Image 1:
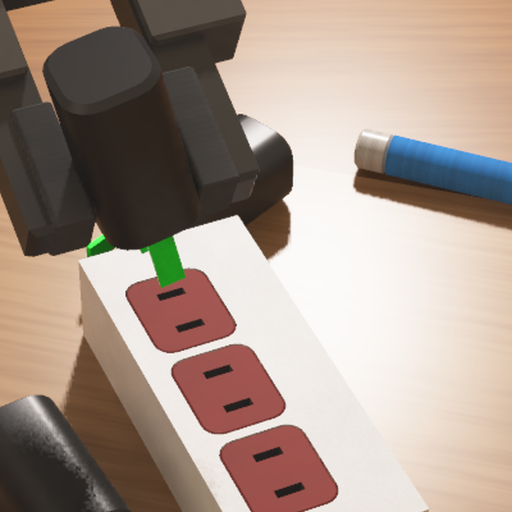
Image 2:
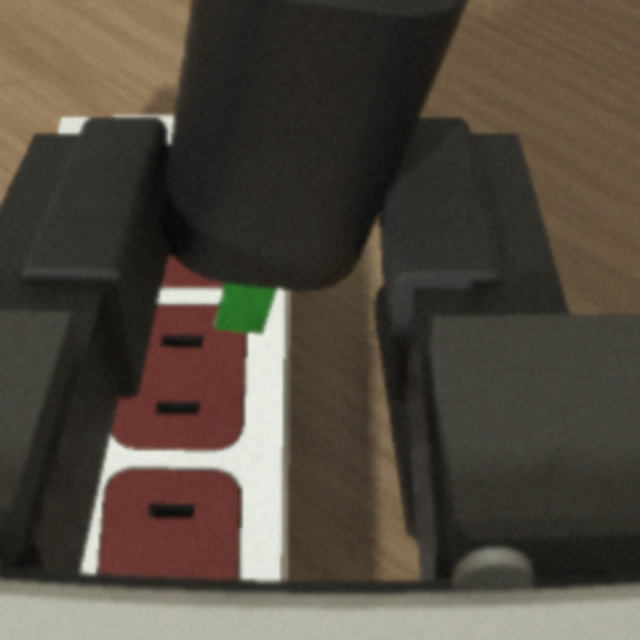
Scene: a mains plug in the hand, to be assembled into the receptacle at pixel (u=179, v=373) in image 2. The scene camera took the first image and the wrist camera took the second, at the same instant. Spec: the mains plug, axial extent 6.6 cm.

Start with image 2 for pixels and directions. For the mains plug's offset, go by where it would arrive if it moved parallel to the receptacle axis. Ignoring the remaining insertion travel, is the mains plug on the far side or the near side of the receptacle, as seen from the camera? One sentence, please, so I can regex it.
It is on the near side.

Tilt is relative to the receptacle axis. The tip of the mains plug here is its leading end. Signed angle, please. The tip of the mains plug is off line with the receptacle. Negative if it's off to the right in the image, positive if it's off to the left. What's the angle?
11°

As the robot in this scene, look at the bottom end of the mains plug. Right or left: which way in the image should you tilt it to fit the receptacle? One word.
right

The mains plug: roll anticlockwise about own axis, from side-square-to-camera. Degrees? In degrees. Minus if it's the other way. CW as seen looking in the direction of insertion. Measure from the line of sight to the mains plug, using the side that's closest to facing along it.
10
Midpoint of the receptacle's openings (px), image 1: [228, 388]
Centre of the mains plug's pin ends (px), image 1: [163, 264]
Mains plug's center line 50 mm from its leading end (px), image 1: [116, 116]
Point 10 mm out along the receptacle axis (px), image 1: [228, 360]
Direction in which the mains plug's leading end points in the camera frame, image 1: [0.11, 0.62, 0.77]
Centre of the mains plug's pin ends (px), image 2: [241, 286]
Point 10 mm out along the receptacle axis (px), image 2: [172, 346]
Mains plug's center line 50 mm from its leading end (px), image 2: [312, 22]
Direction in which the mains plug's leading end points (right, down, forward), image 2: [-0.20, 0.59, 0.78]
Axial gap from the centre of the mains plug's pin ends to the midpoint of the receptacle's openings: 4.13 cm
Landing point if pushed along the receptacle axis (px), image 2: [259, 413]
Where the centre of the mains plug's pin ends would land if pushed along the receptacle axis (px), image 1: [166, 384]
